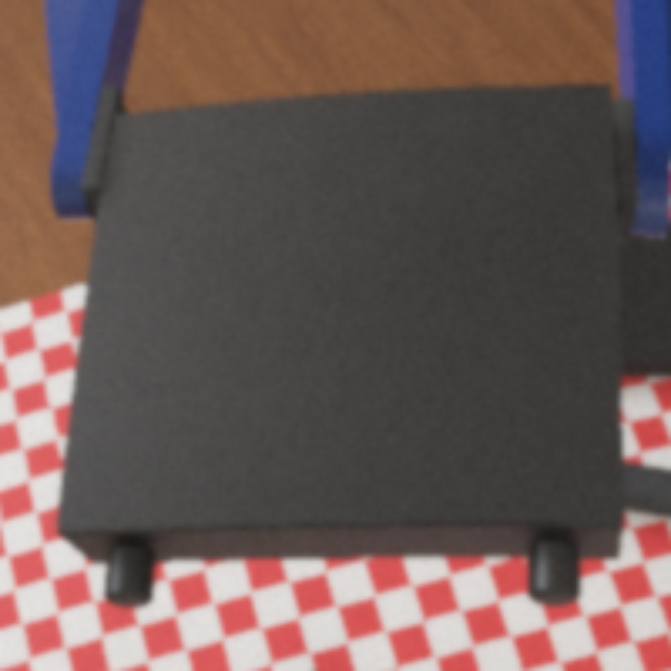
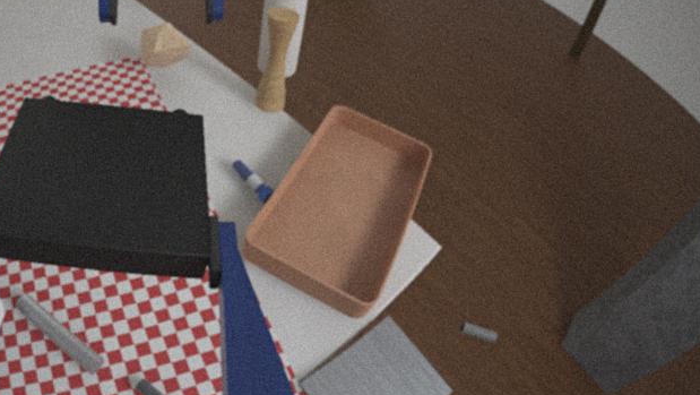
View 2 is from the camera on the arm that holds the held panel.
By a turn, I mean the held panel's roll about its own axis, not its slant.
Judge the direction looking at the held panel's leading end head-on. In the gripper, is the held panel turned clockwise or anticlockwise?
Anticlockwise
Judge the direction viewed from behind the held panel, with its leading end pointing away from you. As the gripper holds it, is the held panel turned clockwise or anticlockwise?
Clockwise
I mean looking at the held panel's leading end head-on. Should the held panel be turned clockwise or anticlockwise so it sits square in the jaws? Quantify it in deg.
7.4° clockwise
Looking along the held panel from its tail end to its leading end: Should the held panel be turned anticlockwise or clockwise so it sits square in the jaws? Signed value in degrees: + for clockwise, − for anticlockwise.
-7.4
